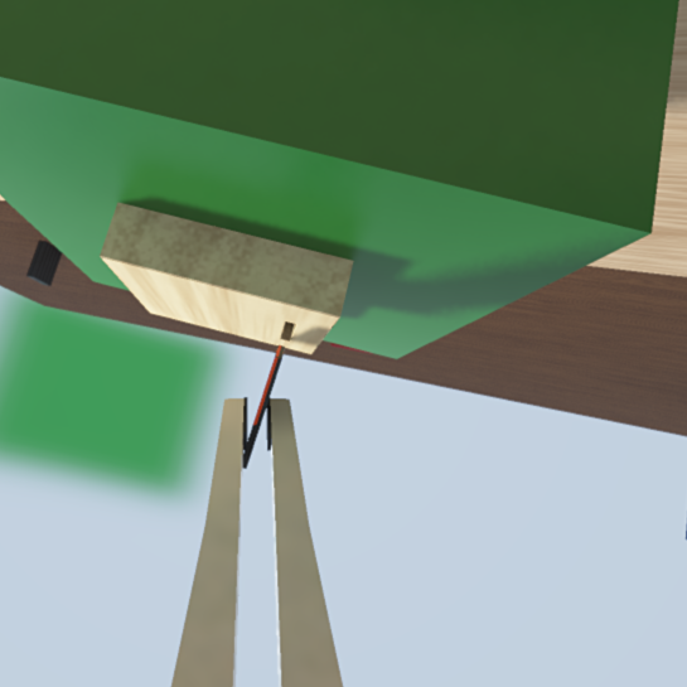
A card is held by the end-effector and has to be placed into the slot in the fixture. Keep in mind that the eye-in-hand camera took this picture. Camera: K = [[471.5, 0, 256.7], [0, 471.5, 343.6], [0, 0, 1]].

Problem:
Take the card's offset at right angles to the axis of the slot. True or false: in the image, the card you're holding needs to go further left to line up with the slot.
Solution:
False
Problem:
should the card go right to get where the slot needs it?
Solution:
yes
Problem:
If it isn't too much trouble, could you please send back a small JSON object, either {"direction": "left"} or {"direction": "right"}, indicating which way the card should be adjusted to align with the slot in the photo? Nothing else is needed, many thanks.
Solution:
{"direction": "right"}
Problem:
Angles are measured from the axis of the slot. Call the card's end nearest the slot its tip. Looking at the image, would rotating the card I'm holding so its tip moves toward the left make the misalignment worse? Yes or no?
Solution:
No
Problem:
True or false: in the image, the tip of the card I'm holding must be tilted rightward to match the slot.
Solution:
False
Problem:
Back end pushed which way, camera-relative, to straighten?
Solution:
Toward the camera.
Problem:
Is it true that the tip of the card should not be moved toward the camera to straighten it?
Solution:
Yes
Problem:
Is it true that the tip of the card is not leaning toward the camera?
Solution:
No
